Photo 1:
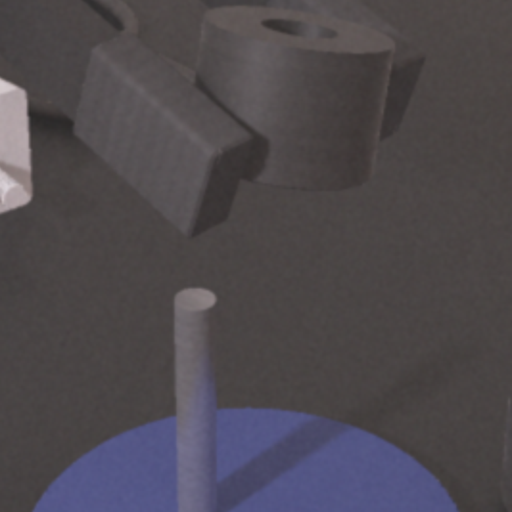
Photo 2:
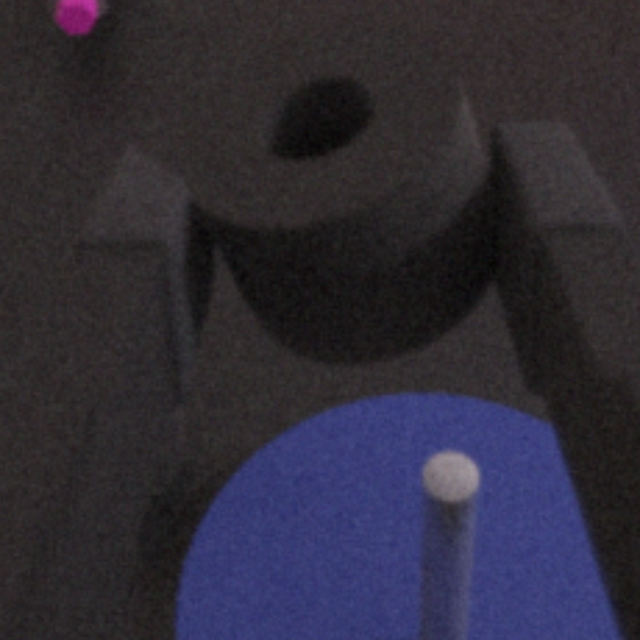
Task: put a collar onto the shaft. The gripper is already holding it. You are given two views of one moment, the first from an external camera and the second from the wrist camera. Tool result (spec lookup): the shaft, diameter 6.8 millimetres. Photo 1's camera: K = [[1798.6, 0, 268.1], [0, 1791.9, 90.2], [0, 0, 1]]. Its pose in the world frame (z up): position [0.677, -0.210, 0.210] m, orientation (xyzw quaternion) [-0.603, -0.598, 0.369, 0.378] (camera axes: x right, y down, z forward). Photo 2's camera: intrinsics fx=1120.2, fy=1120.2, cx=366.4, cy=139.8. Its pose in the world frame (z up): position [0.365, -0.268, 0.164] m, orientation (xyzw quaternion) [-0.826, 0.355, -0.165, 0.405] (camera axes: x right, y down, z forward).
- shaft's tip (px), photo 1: (194, 299)
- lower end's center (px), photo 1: (278, 161)
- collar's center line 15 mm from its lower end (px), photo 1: (293, 69)
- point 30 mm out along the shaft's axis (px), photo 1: (193, 137)
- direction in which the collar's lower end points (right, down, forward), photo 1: [-0.15, 0.96, 0.23]
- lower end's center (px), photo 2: (374, 257)
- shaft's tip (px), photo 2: (450, 475)
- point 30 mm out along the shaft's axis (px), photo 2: (459, 300)
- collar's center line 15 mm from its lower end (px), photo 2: (335, 163)
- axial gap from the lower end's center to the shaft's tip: 26.5 mm
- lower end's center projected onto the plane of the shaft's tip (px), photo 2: (376, 408)
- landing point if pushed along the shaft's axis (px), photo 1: (276, 303)
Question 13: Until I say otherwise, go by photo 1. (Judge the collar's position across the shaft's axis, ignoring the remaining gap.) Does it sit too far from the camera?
No.
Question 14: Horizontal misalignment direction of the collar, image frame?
right
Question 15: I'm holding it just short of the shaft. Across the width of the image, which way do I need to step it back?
To the left.
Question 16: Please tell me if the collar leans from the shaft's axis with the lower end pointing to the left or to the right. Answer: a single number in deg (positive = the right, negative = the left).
-8
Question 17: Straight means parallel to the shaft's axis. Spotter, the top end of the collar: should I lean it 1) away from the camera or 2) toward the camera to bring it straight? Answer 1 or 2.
2
